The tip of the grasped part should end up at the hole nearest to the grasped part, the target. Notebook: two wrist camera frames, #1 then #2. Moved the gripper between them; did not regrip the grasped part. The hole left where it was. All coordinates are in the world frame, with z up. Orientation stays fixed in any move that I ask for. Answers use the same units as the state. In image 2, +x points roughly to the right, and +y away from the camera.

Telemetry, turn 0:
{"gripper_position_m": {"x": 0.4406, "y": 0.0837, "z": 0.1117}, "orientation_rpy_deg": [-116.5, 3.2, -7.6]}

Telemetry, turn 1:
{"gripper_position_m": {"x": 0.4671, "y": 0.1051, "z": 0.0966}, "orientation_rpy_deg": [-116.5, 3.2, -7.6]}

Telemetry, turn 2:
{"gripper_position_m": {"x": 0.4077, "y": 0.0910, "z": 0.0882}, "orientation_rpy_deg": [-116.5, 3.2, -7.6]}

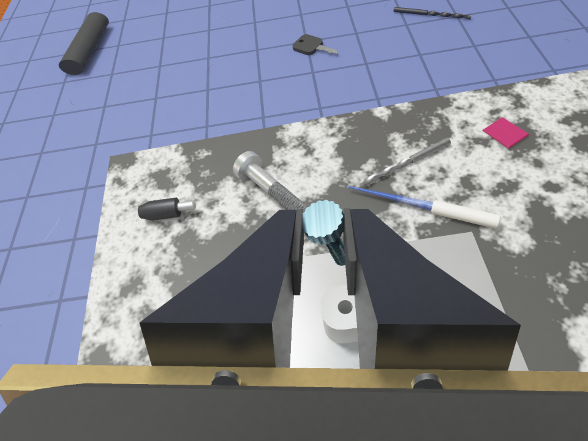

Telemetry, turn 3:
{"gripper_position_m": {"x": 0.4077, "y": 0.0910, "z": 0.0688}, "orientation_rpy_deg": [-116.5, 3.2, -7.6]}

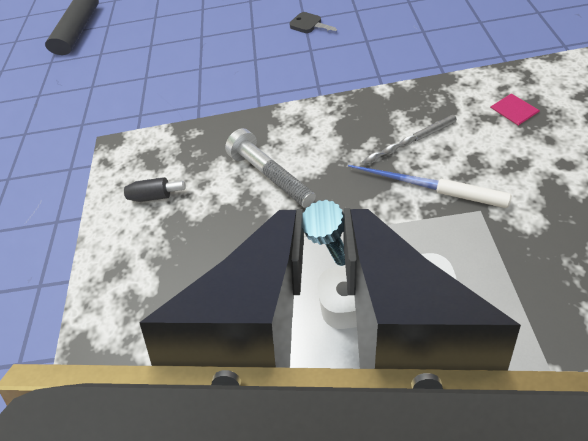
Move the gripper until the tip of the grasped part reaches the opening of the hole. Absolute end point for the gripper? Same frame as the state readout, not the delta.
{"x": 0.4077, "y": 0.0892, "z": 0.0467}

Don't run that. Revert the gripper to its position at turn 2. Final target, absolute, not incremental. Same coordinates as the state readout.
{"x": 0.4077, "y": 0.0910, "z": 0.0882}

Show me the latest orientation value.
[-116.5, 3.2, -7.6]

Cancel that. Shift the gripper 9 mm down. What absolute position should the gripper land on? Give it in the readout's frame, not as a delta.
{"x": 0.4077, "y": 0.0910, "z": 0.0598}
